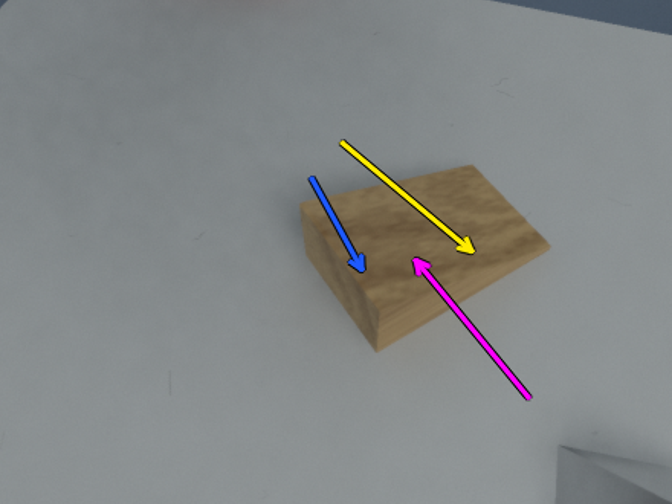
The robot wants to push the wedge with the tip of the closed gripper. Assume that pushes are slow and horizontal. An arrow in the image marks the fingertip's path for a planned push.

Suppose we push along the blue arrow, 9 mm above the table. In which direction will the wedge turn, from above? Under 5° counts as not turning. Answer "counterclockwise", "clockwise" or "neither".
counterclockwise
